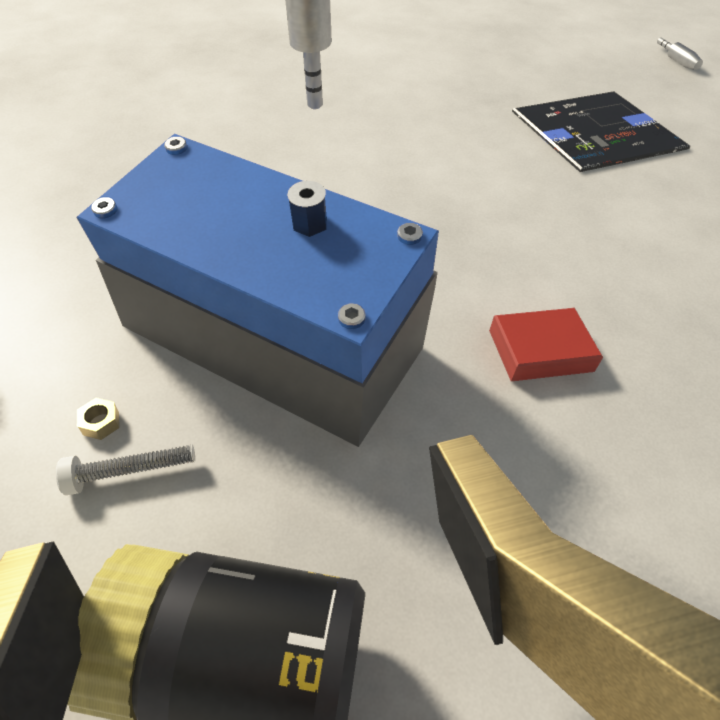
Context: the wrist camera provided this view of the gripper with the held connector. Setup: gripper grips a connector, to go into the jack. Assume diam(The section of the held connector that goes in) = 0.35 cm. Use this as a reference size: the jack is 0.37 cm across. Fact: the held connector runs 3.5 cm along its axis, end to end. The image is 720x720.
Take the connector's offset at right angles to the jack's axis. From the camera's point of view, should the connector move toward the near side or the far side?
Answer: Toward the near side.
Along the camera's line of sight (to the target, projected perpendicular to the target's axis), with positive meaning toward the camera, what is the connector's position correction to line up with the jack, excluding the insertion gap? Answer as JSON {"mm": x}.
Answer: {"mm": 6}
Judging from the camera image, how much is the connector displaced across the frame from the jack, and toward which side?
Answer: 4 mm toward the right
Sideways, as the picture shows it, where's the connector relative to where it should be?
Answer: Too far right
